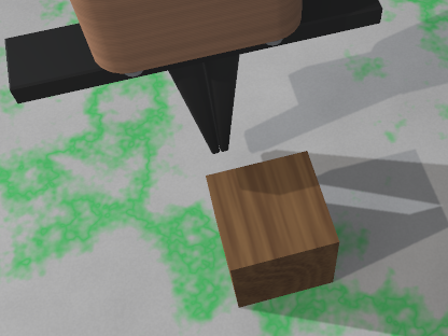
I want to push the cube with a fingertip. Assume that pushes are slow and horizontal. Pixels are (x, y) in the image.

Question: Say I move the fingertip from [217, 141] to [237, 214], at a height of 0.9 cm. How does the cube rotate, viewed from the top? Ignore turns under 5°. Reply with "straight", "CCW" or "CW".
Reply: CCW
